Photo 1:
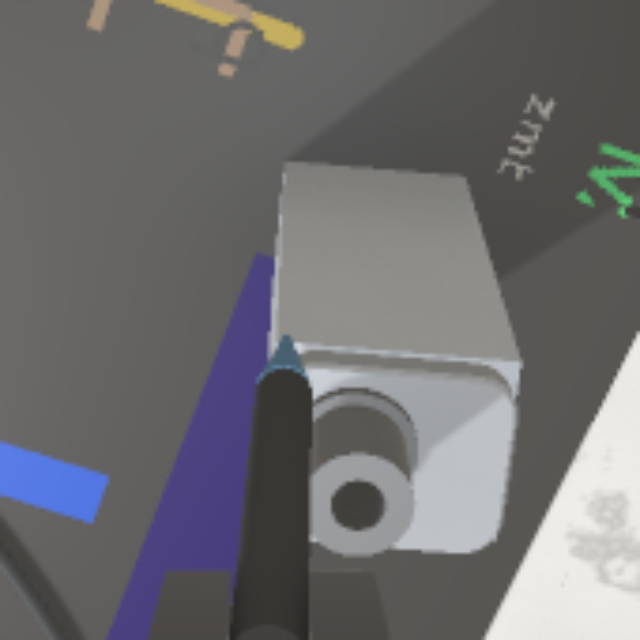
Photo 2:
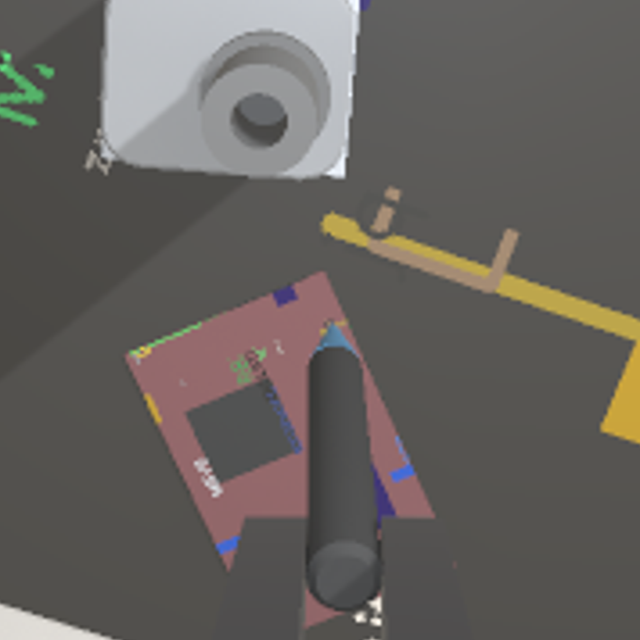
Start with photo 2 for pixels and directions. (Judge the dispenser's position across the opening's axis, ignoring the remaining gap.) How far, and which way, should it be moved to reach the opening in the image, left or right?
14 mm left
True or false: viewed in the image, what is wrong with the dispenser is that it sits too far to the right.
True
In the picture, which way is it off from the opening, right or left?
right
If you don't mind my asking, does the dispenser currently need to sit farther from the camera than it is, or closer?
closer
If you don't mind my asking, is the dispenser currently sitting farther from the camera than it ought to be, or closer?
farther
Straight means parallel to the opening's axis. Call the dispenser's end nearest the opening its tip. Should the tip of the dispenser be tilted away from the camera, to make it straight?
No
